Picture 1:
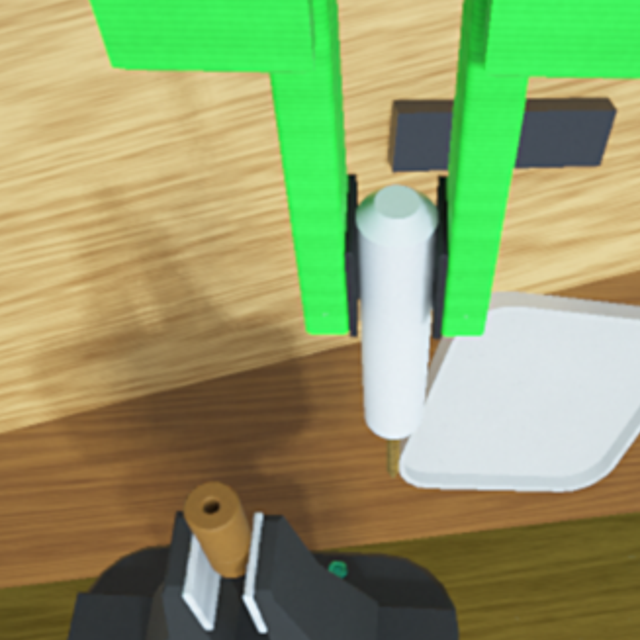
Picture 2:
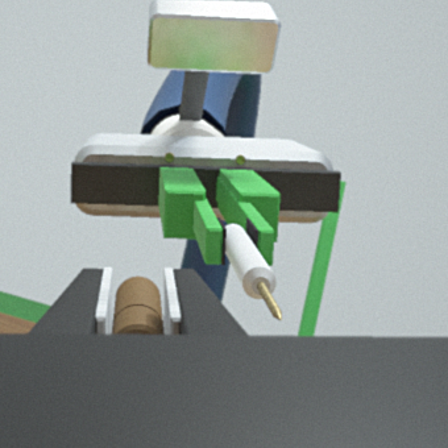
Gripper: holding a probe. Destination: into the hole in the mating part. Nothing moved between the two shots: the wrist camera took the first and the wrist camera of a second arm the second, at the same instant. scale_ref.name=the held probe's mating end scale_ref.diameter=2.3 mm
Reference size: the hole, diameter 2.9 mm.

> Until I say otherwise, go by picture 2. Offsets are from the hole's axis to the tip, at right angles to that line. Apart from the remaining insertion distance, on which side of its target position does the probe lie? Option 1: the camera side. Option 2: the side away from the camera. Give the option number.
2
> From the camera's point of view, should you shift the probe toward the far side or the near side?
The near side
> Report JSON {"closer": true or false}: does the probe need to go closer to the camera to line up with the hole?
{"closer": true}
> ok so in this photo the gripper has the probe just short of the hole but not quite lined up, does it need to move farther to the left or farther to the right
farther to the left
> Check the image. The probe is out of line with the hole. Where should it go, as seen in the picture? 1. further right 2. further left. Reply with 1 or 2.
2
